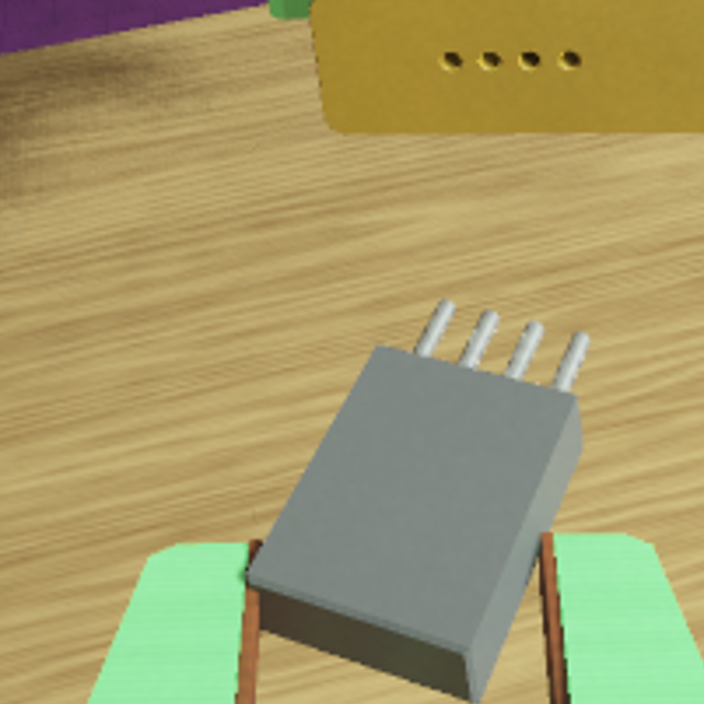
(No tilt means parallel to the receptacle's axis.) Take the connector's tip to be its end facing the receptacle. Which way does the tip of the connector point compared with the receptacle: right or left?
Right
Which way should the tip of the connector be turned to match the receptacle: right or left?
Left
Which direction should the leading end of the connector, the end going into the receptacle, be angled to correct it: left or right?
left
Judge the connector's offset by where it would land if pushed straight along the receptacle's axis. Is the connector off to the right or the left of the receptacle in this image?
The right
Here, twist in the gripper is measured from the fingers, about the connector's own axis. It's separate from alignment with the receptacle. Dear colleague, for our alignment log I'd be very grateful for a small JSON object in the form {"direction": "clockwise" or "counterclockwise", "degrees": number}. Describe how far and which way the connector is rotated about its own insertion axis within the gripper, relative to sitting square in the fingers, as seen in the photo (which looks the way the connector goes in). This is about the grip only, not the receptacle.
{"direction": "counterclockwise", "degrees": 8.3}
